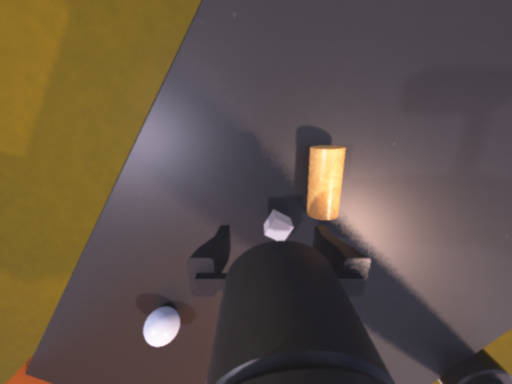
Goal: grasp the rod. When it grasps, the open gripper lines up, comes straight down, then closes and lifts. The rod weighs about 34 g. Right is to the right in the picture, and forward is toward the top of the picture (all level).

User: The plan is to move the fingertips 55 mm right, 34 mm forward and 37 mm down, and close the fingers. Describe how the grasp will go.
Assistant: It slips out of the fingers as they lift.
